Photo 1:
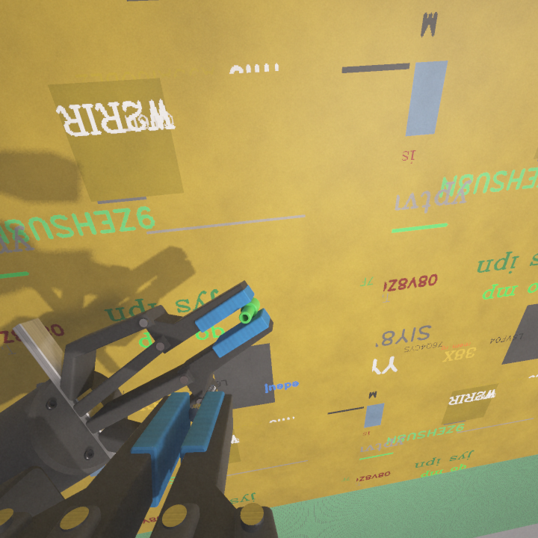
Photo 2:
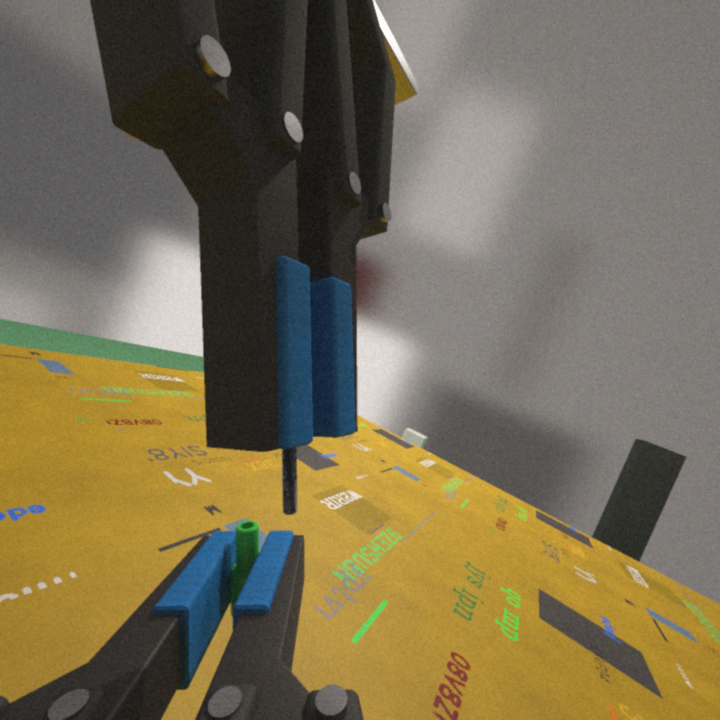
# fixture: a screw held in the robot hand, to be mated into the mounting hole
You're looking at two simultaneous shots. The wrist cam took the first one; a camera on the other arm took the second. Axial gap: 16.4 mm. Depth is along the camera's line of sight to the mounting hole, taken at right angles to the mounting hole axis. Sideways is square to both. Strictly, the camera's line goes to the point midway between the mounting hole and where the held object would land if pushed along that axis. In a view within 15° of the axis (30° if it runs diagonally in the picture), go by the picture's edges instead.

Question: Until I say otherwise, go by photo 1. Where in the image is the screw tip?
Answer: [212, 387]
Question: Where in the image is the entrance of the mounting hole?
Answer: [244, 317]
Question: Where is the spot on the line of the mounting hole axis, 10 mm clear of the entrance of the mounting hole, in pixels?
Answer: [240, 325]
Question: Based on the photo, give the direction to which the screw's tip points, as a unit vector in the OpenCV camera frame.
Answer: [0.15, -0.18, 0.97]
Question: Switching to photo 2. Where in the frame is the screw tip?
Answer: [290, 511]
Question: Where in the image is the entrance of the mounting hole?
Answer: [247, 525]
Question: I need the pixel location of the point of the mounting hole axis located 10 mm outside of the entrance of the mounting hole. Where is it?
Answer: [246, 489]
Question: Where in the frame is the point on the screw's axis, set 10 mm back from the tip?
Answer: [289, 463]
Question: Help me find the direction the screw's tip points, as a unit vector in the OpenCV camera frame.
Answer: [-0.01, 0.99, 0.12]
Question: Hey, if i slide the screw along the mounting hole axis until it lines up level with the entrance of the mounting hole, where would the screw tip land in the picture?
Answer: [290, 590]
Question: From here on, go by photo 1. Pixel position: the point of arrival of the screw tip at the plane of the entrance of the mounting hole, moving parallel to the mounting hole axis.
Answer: [222, 369]
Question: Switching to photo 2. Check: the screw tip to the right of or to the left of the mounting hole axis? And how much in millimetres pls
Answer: right, 10 mm
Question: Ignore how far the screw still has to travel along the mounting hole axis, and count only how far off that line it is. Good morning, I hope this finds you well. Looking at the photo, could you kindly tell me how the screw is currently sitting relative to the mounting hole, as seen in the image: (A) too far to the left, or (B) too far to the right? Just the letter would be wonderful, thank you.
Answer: B
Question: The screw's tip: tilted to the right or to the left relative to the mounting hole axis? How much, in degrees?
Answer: right, 1°
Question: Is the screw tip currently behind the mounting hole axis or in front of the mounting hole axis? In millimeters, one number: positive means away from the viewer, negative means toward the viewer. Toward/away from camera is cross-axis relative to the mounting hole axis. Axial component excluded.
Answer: -28
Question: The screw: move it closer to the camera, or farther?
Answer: Farther
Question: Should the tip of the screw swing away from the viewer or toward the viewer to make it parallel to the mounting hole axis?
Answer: toward
